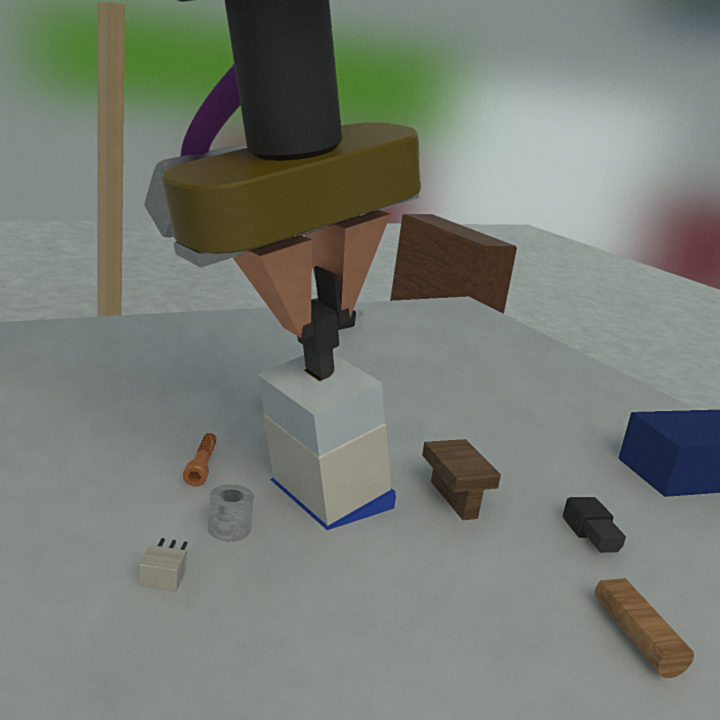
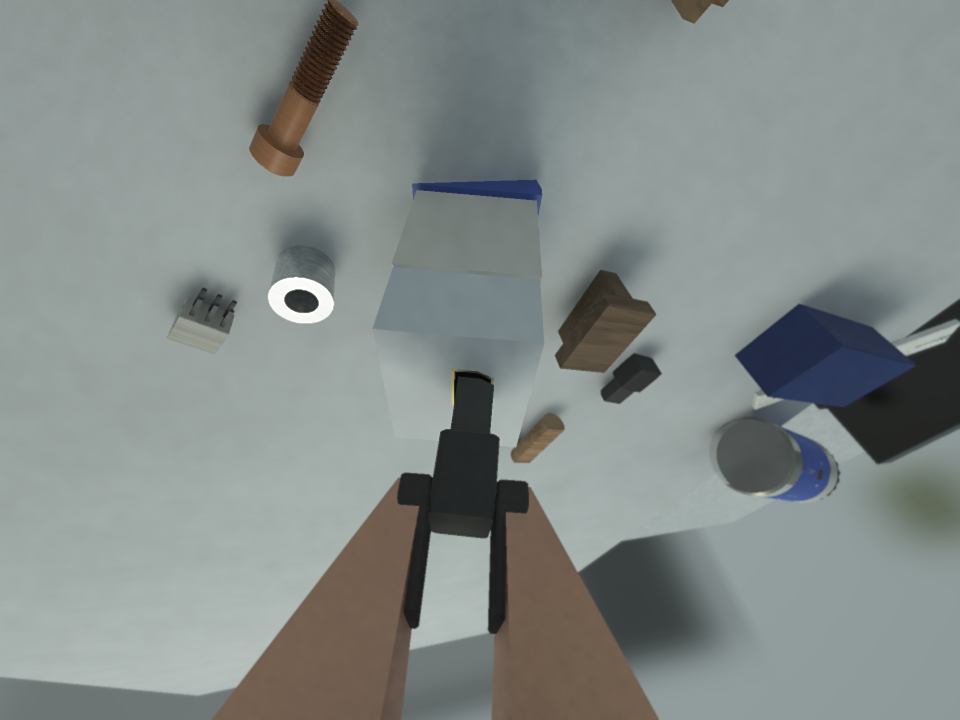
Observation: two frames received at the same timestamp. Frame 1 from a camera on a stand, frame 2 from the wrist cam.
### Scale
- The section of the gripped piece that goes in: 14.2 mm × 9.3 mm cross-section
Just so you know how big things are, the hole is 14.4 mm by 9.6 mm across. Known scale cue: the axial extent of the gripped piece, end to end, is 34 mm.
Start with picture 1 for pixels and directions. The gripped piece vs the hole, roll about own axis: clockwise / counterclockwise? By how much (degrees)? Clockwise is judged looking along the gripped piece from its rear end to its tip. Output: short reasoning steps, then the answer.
Across its tip, its midline runs from (313, 373) to (328, 366)
Matched to the hole, that would run from (313, 373) to (328, 366)
So it's rolled about 0°
=> 0°
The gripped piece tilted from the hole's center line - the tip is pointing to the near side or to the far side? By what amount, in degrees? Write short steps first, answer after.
Tip at (321, 370)
30 mm back along its center line: (316, 318)
If it were straight, that would be at (314, 315)
The difference has a component of 2.1 px to the near side
At about 0.94 px/mm, that's 2.1 / 0.94 = 2.2 mm
Its rear end leans asin(2.2 / 30) = 4° that way, so its tip points to the far side
=> far side, 4°
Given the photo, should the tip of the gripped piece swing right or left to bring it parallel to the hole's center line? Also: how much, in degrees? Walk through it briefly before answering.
Tip at (321, 370)
30 mm back along its center line: (316, 318)
If it were straight, that would be at (314, 315)
The difference has a component of 0.9 px right
At about 2.11 px/mm, that's 0.9 / 2.11 = 0.4 mm
Its rear end leans asin(0.4 / 30) = 1° that way, so its tip points left
=> right, 1°
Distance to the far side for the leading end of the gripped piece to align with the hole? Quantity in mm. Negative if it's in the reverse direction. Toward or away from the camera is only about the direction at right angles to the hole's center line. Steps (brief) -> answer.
Picture 1: tip at (321, 370), hole at (319, 371)
Picture 2: tip at (475, 392), hole at (471, 389)
Let g be the gap along the axis, d the offset away from picture 1's camera, and s the offset to the right in picture 1
s ≈ 1.0 mm
In picture 1 it looks 0.8 mm out along the axis: 0.86 g + 0.51 d = 0.8
In picture 2 it looks 0.8 mm out along the axis: 0.81 g - 0.51 d + 0.31 s = 0.8
Solving: g = 0.8 mm, d = 0.3 mm
=> -0.3
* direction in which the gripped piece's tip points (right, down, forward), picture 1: [0.05, 0.83, 0.56]
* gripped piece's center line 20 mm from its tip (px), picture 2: (467, 464)
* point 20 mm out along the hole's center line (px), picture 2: (465, 457)
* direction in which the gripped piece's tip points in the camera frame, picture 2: [0.09, -0.80, 0.59]
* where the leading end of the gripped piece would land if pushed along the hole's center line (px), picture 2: (475, 390)
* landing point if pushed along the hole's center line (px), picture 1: (321, 371)
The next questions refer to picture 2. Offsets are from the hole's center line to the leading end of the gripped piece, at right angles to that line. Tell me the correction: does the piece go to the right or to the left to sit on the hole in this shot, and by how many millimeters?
To the left, 1.0 millimeters
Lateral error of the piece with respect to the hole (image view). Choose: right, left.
Right
